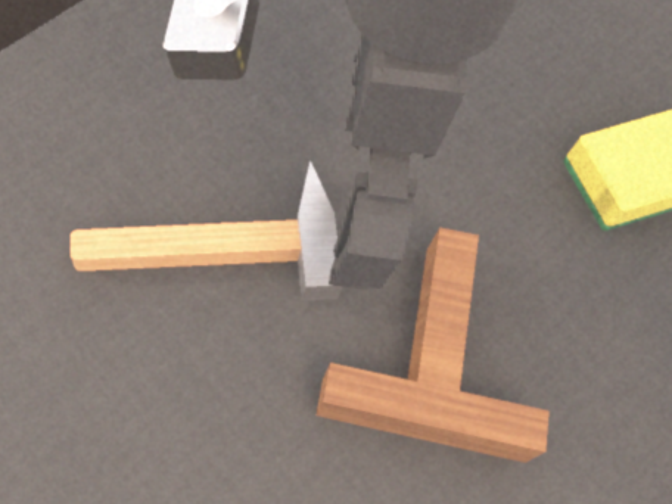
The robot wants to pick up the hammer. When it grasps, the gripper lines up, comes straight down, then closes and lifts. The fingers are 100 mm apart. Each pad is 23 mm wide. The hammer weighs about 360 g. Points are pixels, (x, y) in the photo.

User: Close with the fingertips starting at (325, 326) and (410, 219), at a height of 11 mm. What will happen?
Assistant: It slips out as the fingers close.
